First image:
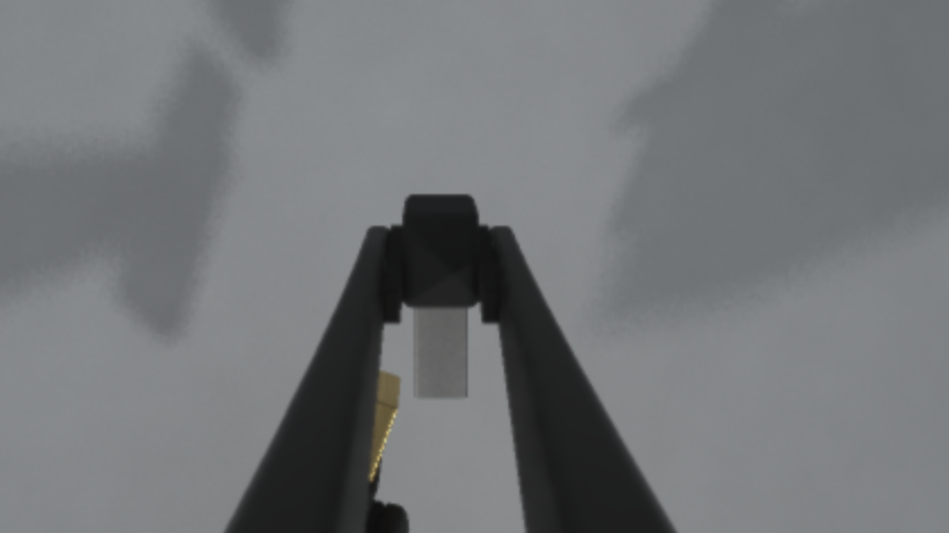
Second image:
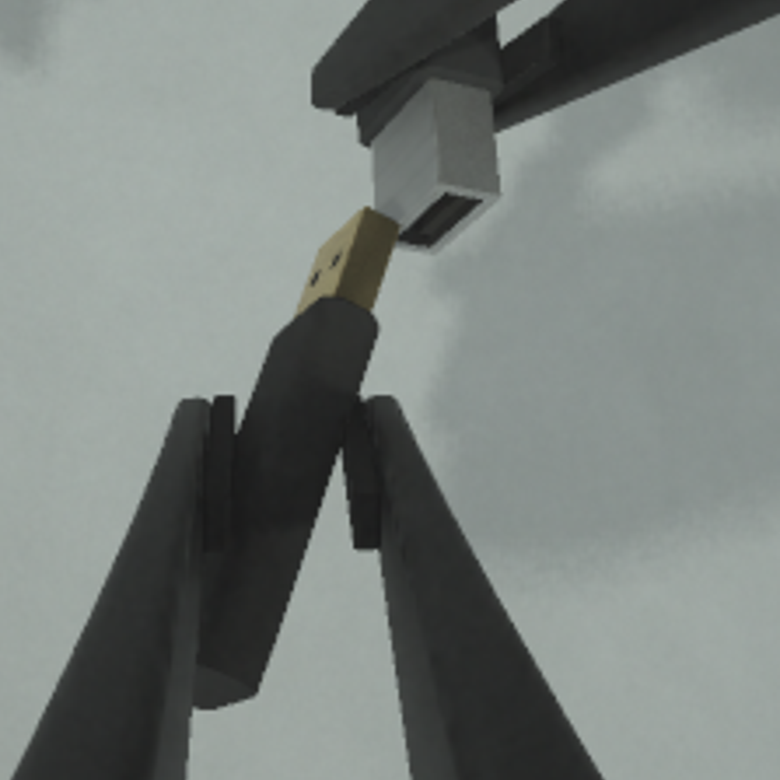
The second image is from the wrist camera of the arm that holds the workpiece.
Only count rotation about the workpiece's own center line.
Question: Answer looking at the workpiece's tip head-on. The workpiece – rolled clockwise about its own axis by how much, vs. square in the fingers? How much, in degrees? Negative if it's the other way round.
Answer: -24
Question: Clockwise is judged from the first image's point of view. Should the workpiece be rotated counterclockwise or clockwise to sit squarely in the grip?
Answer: Clockwise
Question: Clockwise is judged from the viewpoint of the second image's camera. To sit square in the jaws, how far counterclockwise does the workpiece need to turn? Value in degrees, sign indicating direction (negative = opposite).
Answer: +24
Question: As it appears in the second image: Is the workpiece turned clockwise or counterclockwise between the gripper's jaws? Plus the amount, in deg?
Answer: 24 deg clockwise
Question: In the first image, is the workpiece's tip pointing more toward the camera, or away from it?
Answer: Toward
